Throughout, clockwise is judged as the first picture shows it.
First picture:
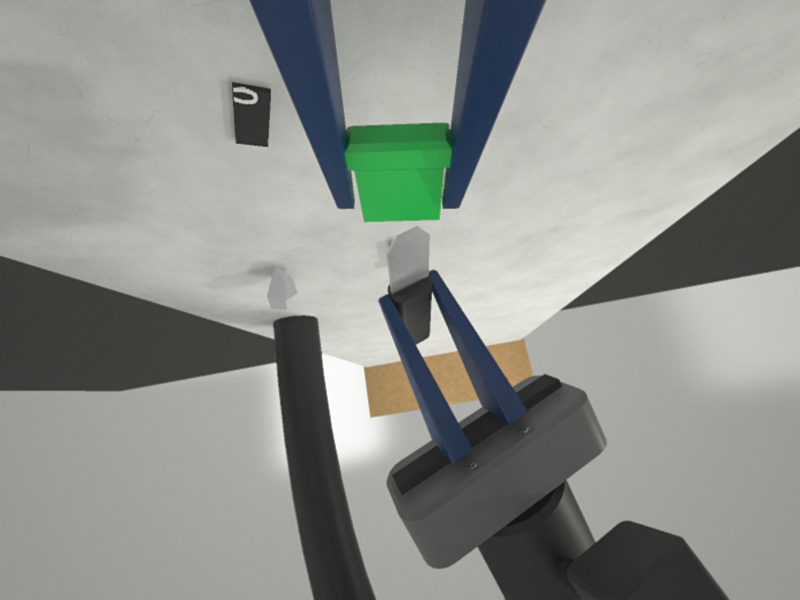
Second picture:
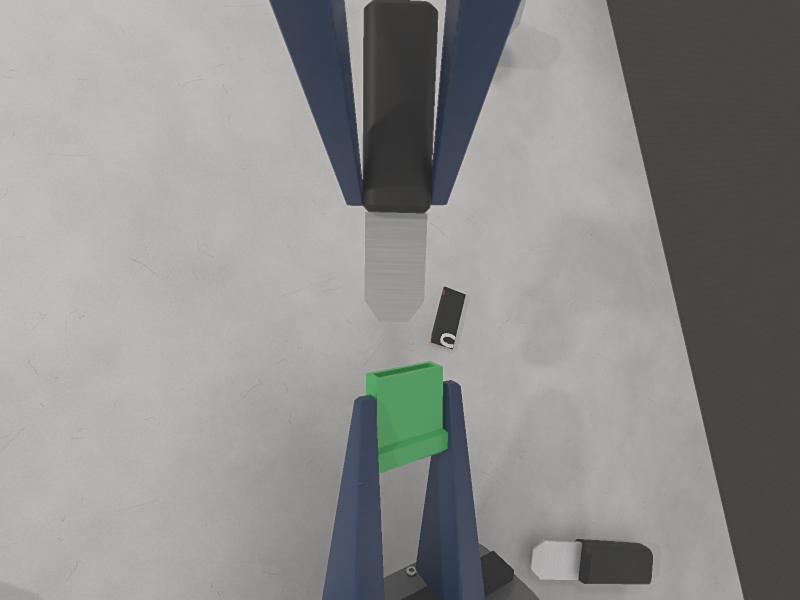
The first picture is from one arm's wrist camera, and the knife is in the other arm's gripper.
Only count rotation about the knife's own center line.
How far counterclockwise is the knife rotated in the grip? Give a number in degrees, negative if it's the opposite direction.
-1
